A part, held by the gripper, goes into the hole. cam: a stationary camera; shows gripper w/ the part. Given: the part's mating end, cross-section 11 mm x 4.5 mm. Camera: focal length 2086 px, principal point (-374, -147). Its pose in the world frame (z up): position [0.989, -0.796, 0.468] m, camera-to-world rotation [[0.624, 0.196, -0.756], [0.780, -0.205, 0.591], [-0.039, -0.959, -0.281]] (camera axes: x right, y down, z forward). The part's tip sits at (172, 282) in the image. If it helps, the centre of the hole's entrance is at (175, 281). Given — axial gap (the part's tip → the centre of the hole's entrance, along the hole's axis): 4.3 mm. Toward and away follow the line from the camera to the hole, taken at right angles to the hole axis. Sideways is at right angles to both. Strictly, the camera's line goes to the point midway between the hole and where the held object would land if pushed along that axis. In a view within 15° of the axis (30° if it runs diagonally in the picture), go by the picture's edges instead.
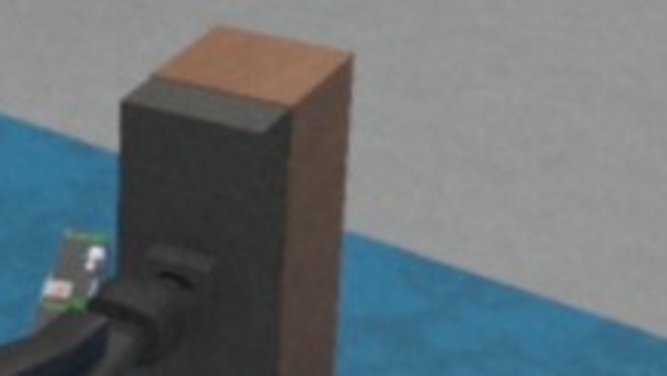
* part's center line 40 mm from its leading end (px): (110, 345)
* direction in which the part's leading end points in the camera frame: [0.62, -0.29, 0.73]
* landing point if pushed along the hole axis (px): (178, 276)

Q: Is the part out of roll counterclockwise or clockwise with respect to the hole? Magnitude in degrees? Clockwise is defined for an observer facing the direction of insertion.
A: clockwise, 2.5°

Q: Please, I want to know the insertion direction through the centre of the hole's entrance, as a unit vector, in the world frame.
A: [-0.22, 0.97, 0.00]

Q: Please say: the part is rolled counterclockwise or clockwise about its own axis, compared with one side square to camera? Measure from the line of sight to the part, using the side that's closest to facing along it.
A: counterclockwise

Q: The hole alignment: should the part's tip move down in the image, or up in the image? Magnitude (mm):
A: down, 1 mm

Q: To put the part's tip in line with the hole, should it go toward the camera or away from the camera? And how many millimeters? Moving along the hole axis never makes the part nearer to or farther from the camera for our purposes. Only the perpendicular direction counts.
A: away, 2 mm

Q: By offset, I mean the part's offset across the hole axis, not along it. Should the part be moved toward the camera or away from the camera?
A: away from the camera

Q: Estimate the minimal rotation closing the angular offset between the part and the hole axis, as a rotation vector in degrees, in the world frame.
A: [-2, -1, 0]

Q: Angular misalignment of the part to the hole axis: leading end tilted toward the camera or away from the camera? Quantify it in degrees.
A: toward, 2.0°

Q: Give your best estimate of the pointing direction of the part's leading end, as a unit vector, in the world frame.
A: [-0.22, 0.97, 0.04]
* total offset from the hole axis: 2 mm
